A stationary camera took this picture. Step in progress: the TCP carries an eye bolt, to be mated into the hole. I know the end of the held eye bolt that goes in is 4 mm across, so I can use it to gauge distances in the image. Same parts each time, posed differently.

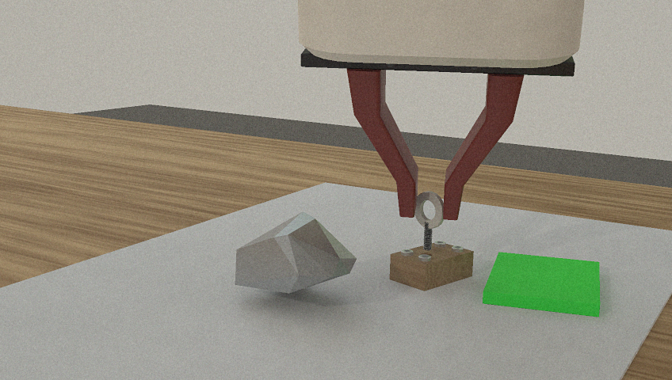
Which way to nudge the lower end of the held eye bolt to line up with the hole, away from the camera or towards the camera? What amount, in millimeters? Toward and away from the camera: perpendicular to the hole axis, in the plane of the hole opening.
0.0 mm
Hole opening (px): (427, 254)
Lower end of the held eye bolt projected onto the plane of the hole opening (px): (427, 254)

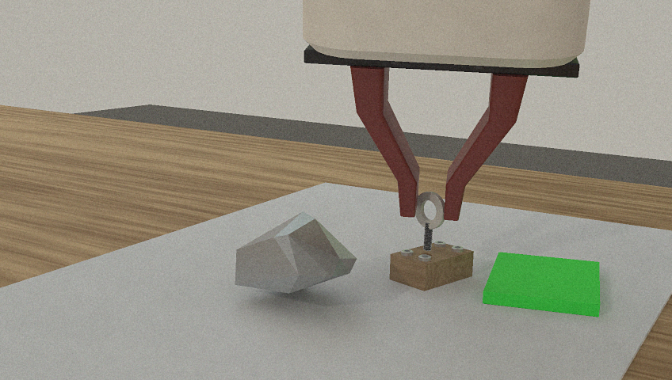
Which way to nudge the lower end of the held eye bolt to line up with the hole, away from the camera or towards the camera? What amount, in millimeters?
Away, 2.4 mm
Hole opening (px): (427, 254)
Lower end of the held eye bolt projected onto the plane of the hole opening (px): (426, 255)
